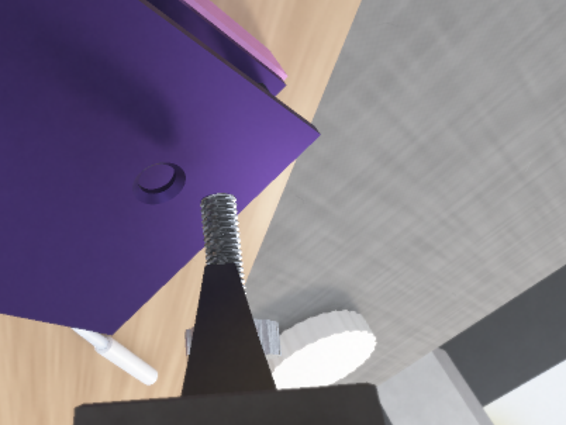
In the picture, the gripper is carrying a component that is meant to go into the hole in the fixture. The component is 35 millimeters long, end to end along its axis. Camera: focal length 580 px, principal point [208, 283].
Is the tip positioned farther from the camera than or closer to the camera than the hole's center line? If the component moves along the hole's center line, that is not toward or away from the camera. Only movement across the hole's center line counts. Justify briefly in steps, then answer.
Tip at [217, 199], hole at [159, 184]
Gap along the axis ≈ 8.4 mm
Pushed straight in, it lands at [205, 173]
Its miss has a component of 9.5 px farther from the camera
Scale that way ≈ 3.18 px/mm
Offset = 9.5 / 3.18 = 3.0 mm
=> farther
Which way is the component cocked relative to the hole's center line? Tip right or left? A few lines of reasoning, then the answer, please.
Tip at [217, 199]
10 mm back along its center line: [222, 243]
If it were straight, that would be at [234, 232]
The difference has a component of 14.9 px left
At about 4.8 px/mm, that's 14.9 / 4.8 = 3.1 mm
Its rear end leans asin(3.1 / 10) = 18° that way, so its tip points right
=> right
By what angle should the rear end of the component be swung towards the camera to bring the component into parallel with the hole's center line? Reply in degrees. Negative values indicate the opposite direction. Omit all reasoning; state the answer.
20
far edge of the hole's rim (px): [165, 196]
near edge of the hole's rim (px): [152, 171]
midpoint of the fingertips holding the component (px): [223, 303]
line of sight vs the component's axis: 69°
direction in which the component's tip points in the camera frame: [-0.09, -0.97, 0.22]
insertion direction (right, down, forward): [-0.33, -0.77, 0.55]
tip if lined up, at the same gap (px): [170, 210]
